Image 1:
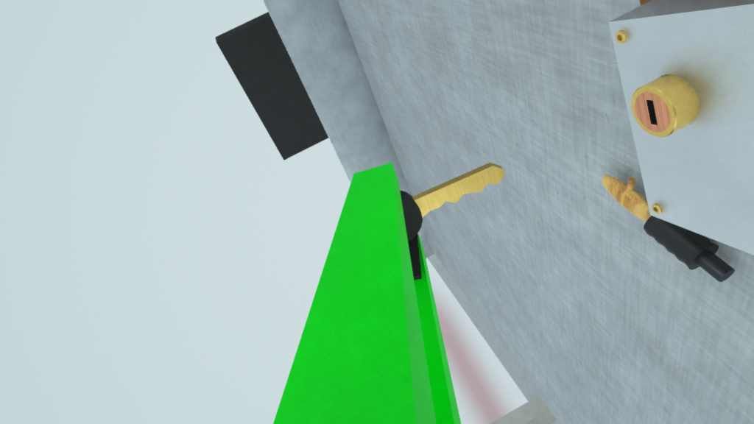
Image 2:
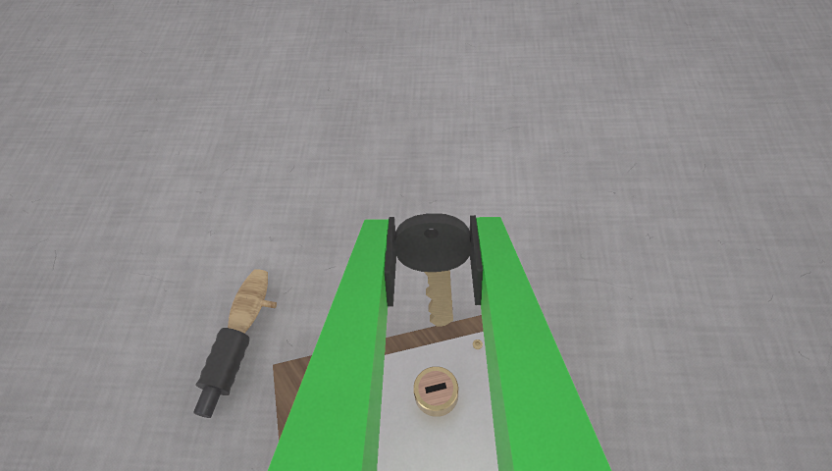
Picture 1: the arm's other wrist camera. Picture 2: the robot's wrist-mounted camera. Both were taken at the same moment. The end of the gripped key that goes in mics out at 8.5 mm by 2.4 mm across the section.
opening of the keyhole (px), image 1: [652, 112]
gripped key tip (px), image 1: [502, 170]
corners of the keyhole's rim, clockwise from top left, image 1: [646, 99], [652, 100], [657, 124], [651, 123]
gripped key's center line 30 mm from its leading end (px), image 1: [419, 207]
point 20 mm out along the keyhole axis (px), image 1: [601, 139]
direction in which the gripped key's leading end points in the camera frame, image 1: [0.91, -0.40, -0.07]
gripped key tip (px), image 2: [440, 322]
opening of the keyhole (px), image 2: [435, 387]
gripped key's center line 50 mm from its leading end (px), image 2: [430, 221]
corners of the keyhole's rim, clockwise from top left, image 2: [424, 387], [445, 382], [447, 388], [426, 393]
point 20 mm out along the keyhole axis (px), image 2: [434, 371]
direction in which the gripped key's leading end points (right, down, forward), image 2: [0.09, 0.66, 0.75]
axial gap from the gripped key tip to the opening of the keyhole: 53.7 mm
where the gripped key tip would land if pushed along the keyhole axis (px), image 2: [444, 375]
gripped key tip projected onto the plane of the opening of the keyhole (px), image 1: [639, 98]
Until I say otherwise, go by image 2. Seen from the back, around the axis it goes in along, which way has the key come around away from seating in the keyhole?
Clockwise
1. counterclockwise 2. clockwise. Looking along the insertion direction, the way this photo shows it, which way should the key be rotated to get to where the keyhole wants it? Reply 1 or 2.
1
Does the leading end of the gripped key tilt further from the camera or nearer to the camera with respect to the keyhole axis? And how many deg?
nearer, 9°
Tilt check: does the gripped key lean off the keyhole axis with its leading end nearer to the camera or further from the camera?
nearer
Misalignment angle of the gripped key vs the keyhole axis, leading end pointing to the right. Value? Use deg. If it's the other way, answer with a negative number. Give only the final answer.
1
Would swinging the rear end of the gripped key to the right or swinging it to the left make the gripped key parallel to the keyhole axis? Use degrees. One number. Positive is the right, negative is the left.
1
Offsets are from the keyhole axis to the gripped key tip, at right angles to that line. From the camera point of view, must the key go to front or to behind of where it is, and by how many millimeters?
To front, 5.1 mm
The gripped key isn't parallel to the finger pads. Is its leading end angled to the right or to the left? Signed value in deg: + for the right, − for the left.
3
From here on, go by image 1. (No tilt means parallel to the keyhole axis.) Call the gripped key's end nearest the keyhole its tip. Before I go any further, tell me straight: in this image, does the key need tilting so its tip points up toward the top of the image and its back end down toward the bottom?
Yes
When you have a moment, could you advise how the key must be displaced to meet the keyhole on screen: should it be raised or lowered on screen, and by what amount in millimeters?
Lowered, 6.1 mm
